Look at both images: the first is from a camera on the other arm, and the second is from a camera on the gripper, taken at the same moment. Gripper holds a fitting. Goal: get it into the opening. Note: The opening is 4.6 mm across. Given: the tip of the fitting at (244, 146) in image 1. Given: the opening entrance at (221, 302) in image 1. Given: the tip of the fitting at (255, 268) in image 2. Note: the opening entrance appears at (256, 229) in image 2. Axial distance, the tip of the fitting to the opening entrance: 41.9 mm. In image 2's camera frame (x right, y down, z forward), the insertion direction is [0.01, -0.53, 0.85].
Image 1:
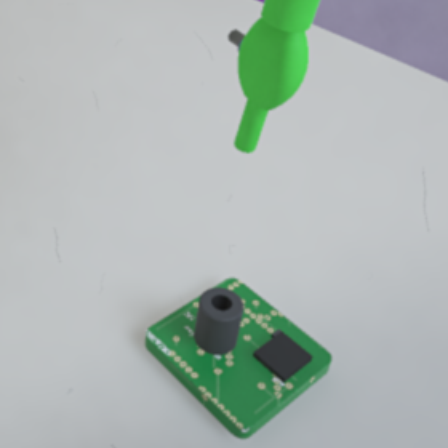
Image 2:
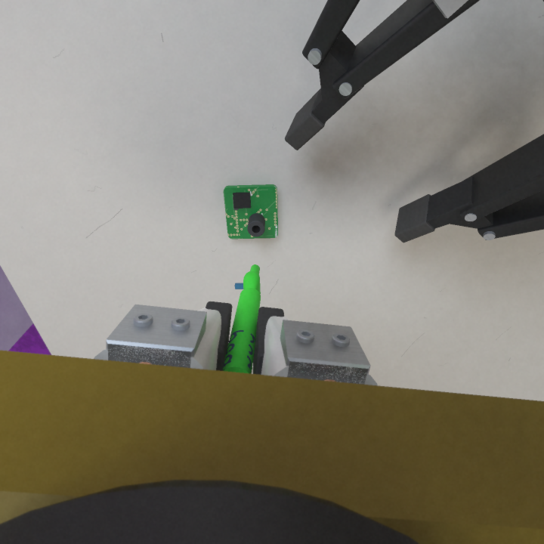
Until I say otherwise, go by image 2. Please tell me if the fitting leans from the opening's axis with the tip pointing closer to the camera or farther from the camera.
farther
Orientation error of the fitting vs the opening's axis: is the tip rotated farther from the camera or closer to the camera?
farther
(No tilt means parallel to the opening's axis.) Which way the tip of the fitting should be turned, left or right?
It should be turned to the left.
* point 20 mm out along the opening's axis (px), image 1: (234, 233)
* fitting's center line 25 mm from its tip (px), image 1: (283, 26)
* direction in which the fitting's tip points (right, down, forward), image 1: [-0.16, 0.77, 0.61]
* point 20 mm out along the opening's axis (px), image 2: (254, 245)
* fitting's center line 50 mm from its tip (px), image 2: (243, 332)
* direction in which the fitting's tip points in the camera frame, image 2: [0.04, -0.43, 0.90]
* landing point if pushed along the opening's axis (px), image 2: (258, 229)
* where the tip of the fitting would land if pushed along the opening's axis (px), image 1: (216, 304)
